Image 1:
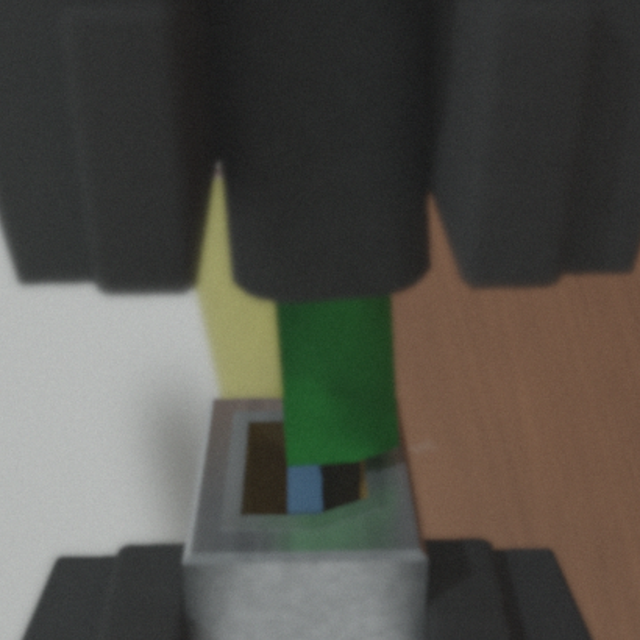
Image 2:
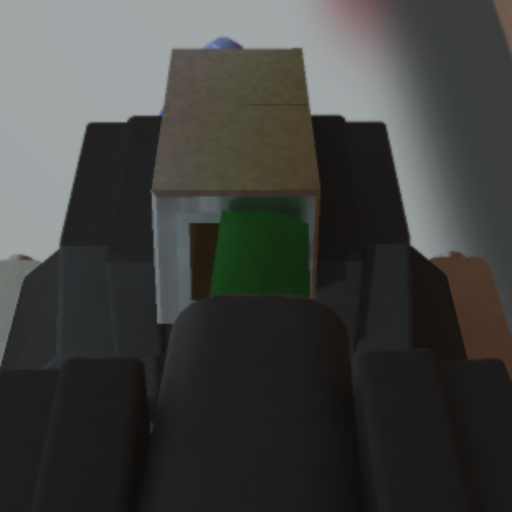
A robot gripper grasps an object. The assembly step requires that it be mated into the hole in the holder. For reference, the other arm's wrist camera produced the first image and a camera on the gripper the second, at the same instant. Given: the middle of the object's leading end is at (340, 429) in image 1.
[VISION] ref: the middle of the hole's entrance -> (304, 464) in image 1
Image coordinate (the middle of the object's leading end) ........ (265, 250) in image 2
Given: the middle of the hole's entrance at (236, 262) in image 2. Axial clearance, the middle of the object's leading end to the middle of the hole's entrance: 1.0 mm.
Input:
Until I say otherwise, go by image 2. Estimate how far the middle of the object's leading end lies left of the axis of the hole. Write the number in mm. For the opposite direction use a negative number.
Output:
-2.6
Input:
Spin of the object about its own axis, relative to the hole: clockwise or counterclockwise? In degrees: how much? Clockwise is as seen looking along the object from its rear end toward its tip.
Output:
counterclockwise, 1°
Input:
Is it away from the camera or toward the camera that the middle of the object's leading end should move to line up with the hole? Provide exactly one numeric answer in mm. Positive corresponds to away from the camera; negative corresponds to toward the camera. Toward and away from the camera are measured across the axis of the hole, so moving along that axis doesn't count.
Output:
2.2
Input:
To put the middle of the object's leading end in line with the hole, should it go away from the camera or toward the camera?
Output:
away
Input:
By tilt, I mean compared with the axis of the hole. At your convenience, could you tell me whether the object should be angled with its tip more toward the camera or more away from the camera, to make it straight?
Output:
Toward
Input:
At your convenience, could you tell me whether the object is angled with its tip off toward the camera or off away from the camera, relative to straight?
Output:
Away
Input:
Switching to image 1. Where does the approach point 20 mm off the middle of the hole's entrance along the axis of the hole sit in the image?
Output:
(302, 188)
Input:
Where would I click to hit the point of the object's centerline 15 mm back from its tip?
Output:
(327, 222)
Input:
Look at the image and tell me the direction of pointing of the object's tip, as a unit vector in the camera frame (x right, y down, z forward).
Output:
[0.07, 0.97, 0.24]
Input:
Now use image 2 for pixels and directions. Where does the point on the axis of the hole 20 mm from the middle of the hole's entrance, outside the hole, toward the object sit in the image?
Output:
(234, 486)
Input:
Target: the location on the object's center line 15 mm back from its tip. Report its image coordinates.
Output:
(258, 388)
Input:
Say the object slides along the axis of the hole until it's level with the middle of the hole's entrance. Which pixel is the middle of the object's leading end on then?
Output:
(265, 241)
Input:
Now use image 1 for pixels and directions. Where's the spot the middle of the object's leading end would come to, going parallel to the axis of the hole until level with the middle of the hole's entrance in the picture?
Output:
(340, 440)
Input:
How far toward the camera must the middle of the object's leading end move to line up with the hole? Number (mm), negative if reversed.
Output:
2.3
